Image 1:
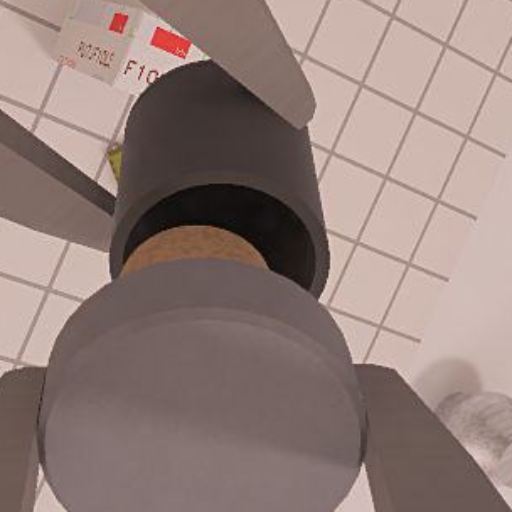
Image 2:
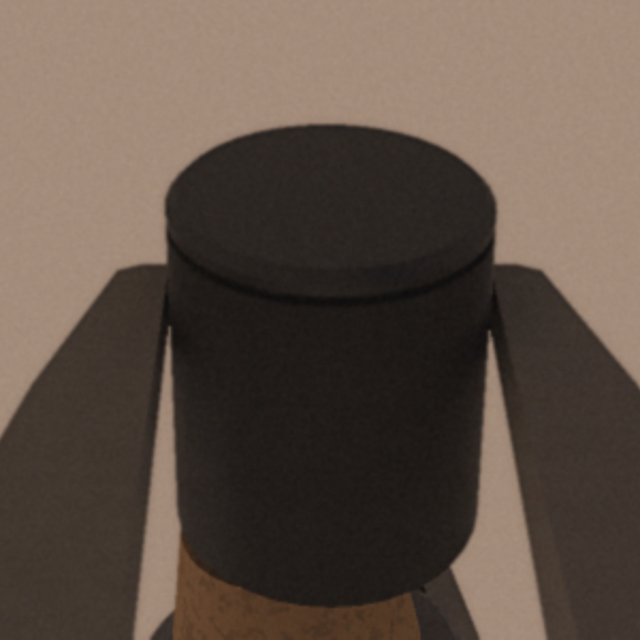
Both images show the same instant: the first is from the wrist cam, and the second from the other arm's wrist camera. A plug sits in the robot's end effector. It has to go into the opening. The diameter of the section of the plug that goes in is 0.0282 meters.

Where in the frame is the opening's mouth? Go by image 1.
(219, 265)

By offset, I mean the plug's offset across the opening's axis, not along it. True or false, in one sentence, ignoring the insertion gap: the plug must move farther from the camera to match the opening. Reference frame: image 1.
False, it must not move farther from the camera.

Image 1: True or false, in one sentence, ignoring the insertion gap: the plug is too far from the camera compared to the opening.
True, it is too far from the camera.

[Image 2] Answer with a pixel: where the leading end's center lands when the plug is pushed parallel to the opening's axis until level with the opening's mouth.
(283, 497)

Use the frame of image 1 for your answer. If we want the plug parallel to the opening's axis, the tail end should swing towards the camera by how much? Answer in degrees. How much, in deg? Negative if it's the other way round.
-4.5

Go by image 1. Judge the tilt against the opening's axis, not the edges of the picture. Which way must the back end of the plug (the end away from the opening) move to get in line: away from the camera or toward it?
Away from the camera

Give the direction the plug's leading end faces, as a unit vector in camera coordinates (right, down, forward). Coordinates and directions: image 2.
[-0.08, -0.94, -0.34]

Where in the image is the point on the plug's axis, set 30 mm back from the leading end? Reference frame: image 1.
(201, 427)

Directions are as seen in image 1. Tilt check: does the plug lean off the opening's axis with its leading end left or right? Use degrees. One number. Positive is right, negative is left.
-1.8

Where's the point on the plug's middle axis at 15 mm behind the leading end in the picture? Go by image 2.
(294, 625)

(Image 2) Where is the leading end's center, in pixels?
(284, 517)

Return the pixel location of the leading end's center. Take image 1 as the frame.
(195, 292)

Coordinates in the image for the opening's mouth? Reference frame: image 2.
(326, 494)

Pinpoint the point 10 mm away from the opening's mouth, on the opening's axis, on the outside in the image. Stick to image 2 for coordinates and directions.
(325, 566)

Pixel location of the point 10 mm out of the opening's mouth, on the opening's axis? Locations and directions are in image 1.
(220, 307)

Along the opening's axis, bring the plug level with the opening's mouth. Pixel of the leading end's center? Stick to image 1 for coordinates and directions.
(195, 281)
